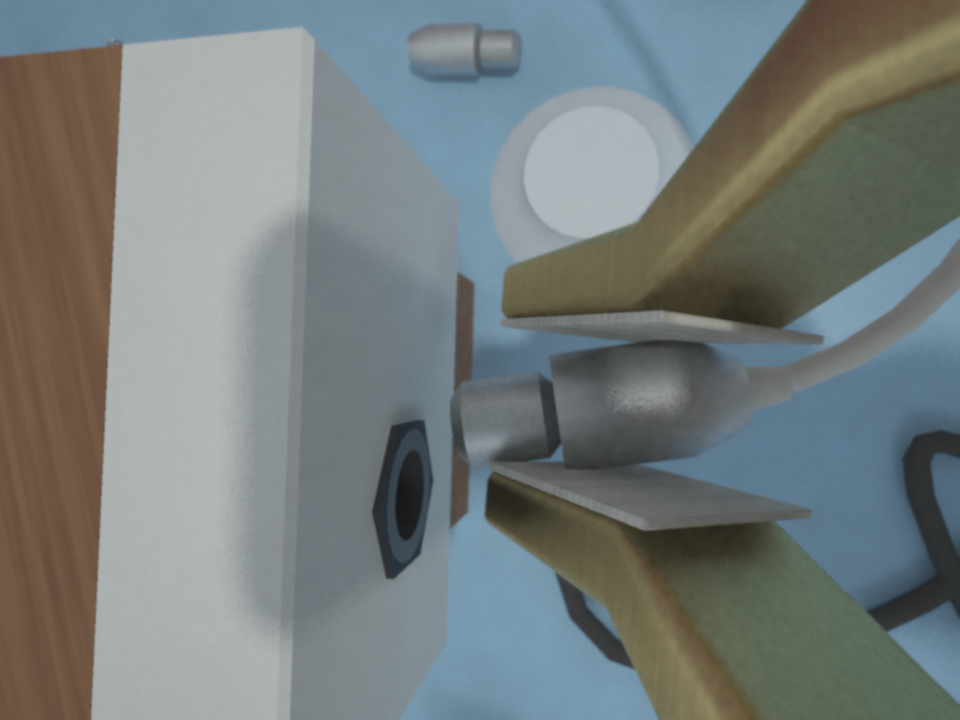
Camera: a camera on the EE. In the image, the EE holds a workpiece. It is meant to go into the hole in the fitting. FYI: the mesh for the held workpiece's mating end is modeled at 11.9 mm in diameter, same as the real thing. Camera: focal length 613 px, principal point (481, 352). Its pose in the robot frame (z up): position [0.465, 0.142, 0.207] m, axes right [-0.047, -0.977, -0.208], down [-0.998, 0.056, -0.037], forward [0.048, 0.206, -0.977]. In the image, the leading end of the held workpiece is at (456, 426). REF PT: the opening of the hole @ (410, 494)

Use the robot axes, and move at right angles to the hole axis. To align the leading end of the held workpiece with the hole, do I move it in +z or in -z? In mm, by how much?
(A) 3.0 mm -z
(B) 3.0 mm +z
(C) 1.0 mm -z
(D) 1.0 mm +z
B
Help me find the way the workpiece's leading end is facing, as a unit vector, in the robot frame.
[-0.09, 0.99, 0.09]
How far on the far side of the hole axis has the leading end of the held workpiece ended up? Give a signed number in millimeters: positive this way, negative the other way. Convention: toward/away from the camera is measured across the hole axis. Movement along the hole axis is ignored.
+1.6
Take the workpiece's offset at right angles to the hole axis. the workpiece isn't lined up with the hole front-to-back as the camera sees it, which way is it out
back, away from the camera
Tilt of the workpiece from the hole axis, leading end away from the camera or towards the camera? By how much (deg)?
towards, 4°
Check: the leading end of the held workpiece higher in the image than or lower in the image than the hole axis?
higher
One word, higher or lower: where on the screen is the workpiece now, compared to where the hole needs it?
higher
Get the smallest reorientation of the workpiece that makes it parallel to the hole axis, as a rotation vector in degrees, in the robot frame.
[-5, 0, -9]
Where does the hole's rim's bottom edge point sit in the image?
(406, 540)
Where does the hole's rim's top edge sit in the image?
(413, 449)
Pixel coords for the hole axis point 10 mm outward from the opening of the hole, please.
(482, 499)
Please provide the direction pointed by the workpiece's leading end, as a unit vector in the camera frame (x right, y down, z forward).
[-0.98, 0.14, 0.11]
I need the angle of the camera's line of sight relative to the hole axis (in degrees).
72°
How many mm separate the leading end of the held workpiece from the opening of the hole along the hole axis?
5.4 mm
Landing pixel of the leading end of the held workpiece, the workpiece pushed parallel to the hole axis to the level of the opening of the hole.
(419, 424)
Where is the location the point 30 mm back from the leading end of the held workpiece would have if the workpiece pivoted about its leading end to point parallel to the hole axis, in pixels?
(683, 436)
